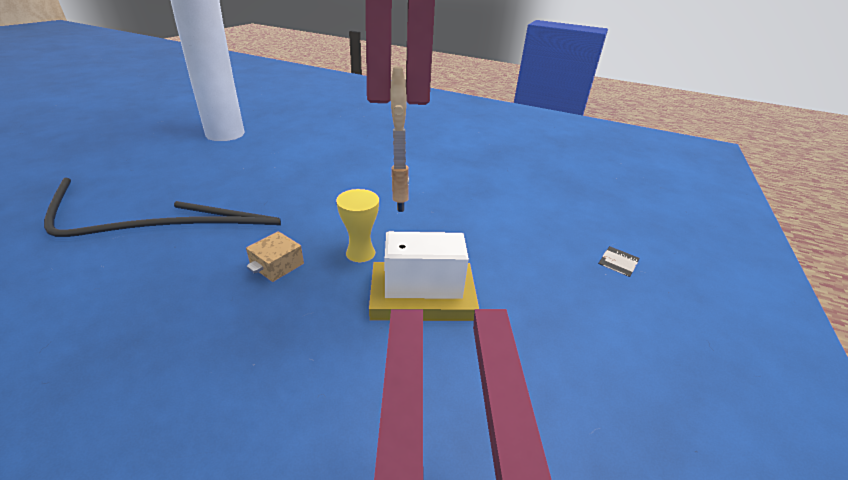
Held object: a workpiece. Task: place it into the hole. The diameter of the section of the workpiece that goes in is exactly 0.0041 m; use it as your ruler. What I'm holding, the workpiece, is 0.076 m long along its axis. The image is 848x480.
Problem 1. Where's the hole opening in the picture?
(402,246)
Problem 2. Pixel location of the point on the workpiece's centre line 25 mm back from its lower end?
(400,170)
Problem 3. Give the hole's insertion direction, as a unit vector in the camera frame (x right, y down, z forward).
[-0.05, 0.81, 0.59]
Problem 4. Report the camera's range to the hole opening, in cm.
24.1 cm
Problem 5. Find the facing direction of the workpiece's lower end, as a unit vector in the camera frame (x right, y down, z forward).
[-0.02, 0.81, 0.59]
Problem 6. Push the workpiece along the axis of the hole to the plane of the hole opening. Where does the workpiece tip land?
(400,246)
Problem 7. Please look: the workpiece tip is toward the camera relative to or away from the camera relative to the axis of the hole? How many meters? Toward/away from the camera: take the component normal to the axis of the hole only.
away, 0.0004 m
